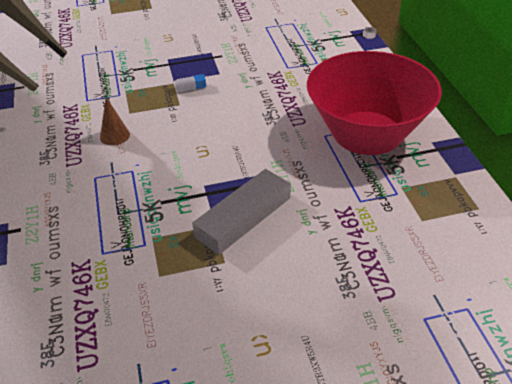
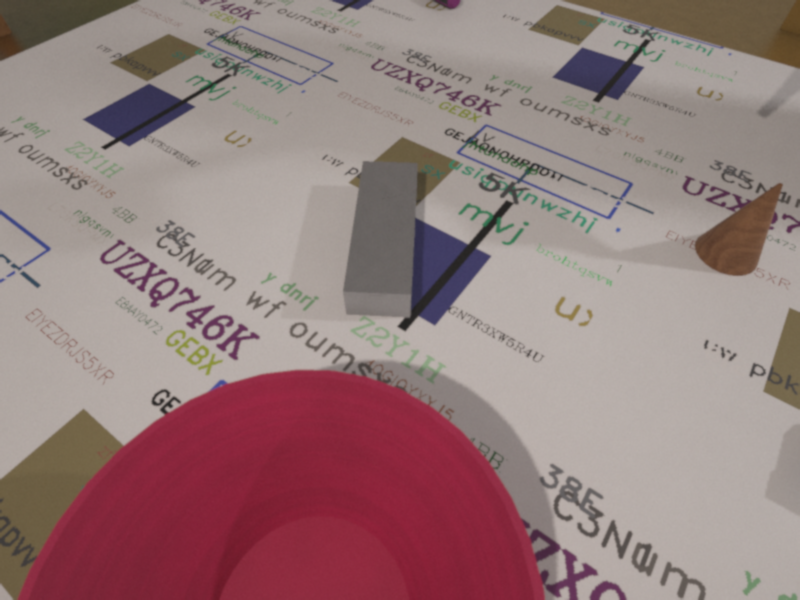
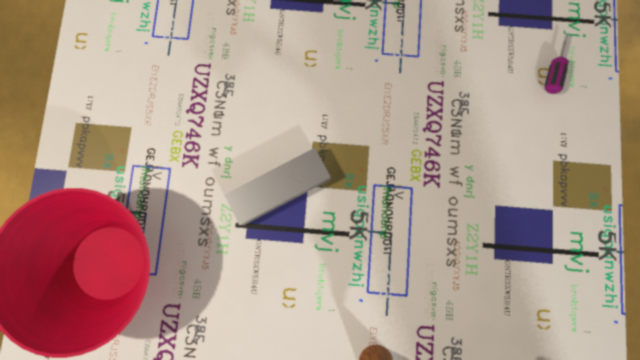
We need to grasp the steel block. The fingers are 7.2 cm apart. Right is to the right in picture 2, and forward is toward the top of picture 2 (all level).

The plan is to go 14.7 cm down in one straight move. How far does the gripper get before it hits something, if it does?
About 10.2 cm
